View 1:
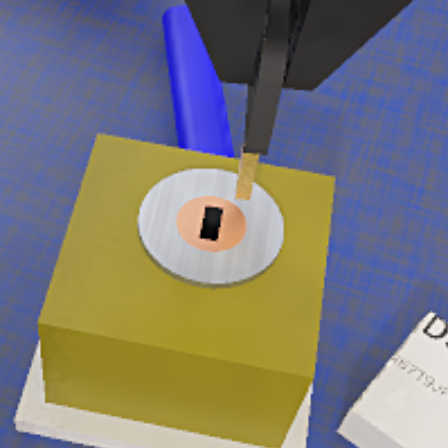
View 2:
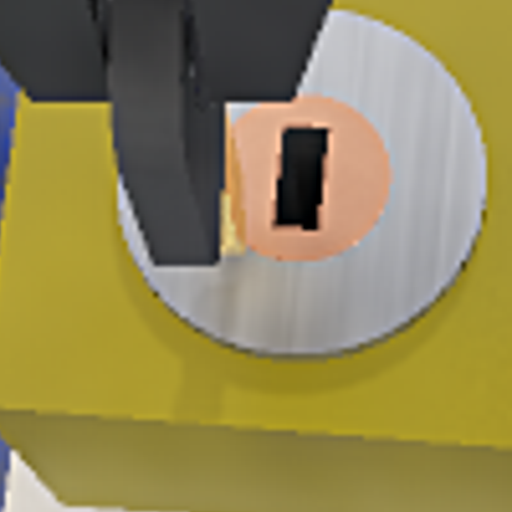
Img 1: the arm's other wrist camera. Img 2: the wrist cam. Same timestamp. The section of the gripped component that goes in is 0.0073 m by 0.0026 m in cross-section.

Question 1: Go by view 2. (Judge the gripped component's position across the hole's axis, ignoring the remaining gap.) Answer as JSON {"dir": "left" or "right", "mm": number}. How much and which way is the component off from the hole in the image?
{"dir": "left", "mm": 6.4}
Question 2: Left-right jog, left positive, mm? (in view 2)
-6.4 mm
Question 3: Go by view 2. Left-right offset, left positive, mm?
6.4 mm
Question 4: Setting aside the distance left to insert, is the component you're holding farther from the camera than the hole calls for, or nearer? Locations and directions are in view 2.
Nearer
